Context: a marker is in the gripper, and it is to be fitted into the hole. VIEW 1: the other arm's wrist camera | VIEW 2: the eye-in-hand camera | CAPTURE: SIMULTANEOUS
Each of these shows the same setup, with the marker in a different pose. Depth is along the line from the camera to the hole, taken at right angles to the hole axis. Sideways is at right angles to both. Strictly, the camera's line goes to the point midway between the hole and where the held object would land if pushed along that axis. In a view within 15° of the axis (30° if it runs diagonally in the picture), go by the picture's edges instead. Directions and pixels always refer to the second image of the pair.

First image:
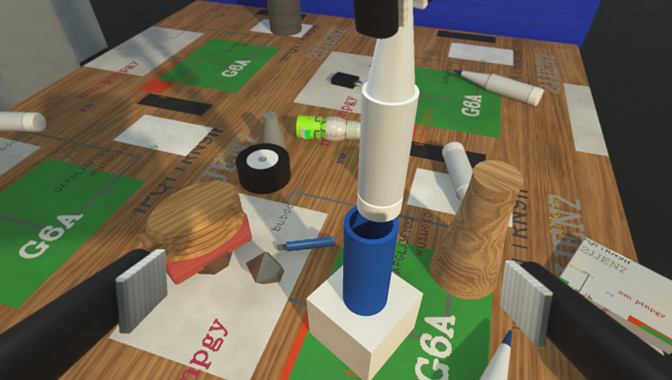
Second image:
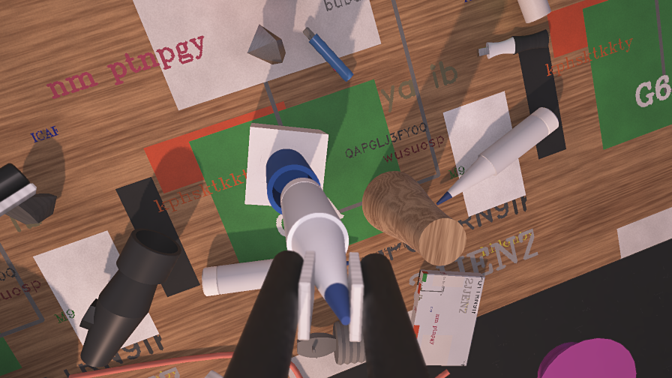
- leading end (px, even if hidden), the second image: (302, 198)

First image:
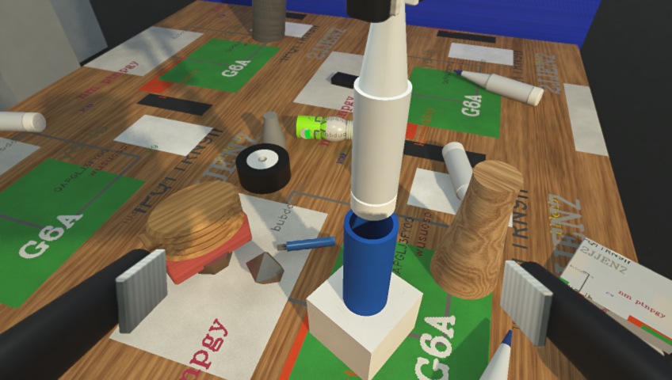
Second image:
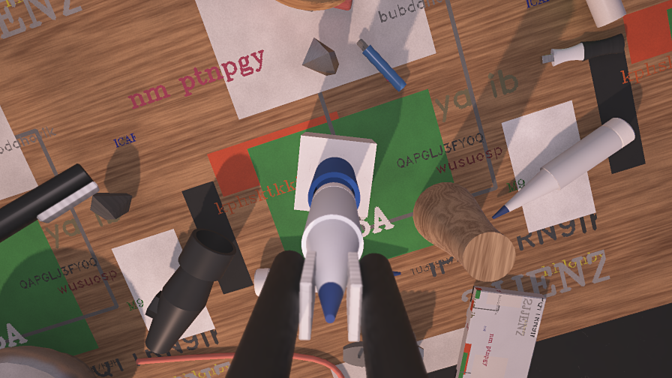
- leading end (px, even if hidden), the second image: (333, 203)

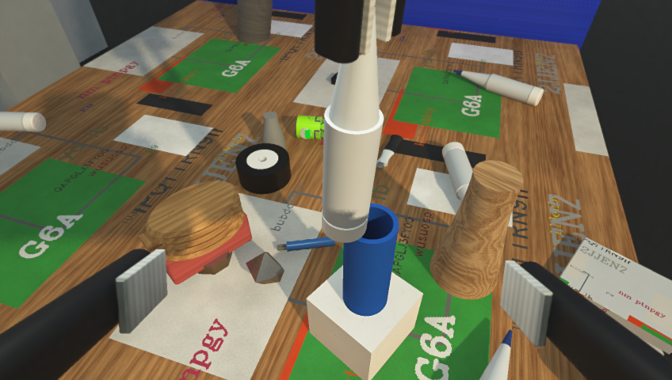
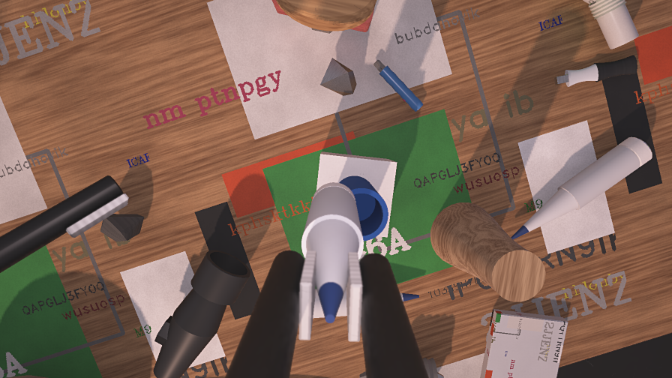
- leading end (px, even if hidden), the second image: (333, 203)

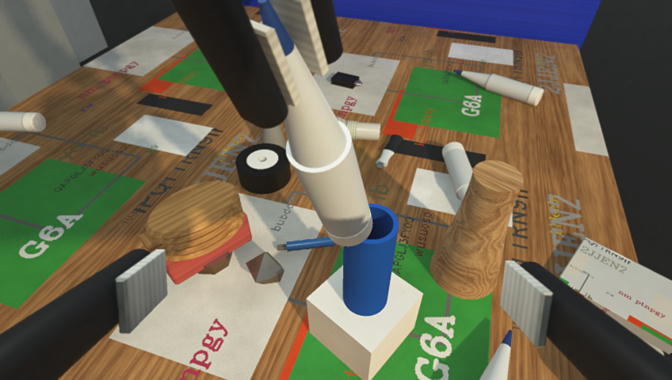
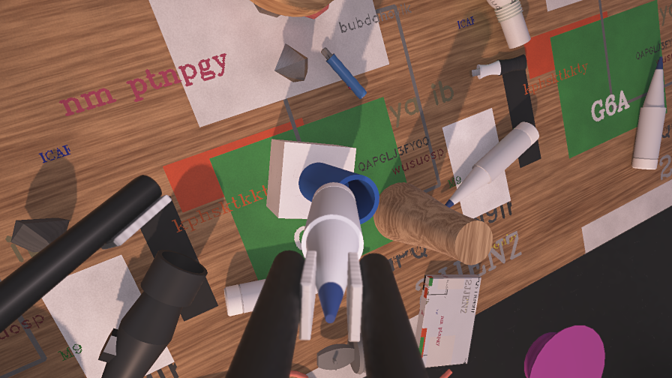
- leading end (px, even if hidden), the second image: (333, 203)

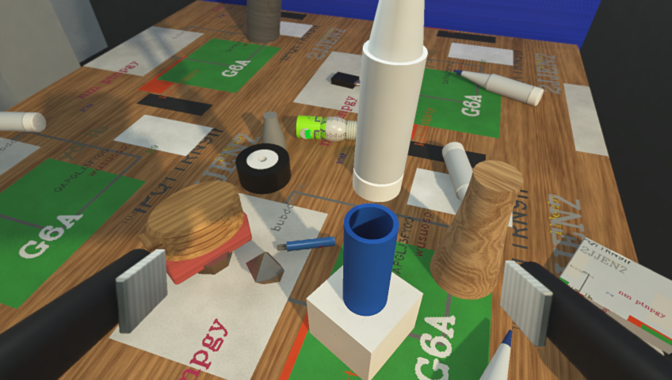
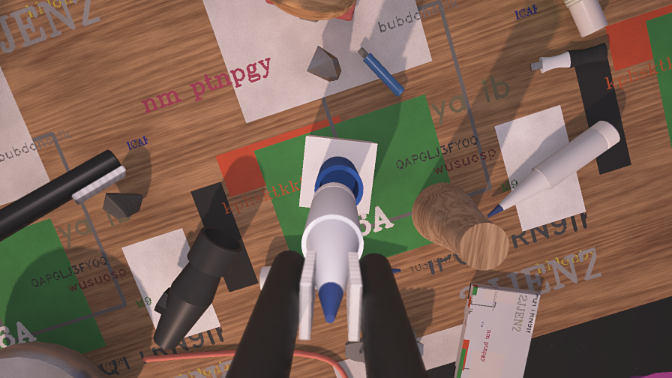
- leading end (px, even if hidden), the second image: (333, 203)

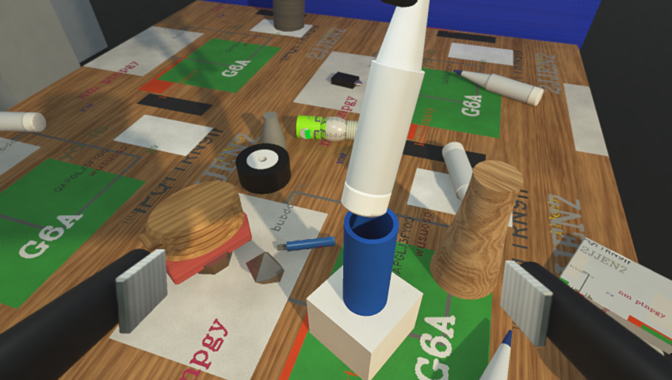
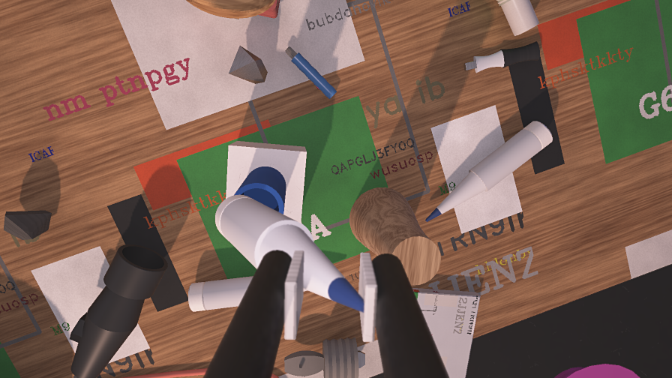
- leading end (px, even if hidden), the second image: (237, 216)
